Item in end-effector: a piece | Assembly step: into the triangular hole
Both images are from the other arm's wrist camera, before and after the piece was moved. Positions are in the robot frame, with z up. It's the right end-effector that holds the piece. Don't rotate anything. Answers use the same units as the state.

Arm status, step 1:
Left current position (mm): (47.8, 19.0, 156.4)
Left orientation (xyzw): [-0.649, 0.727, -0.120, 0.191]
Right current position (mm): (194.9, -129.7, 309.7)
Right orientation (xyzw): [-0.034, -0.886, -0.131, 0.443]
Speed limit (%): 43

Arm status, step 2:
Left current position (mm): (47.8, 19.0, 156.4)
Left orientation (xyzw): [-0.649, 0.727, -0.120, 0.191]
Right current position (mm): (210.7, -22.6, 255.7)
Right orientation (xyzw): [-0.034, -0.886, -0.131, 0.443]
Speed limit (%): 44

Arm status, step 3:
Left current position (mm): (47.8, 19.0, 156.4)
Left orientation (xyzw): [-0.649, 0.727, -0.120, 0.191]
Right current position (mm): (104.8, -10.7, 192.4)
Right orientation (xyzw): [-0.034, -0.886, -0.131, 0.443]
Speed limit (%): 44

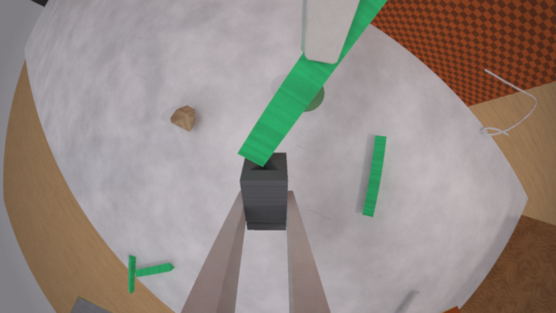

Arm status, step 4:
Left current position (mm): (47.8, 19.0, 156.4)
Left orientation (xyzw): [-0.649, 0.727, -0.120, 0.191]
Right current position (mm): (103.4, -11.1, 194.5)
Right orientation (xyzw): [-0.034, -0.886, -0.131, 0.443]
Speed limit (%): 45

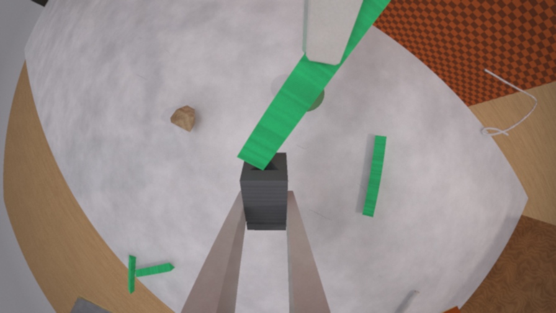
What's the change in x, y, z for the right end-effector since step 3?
(-1.4, -0.4, 2.1)
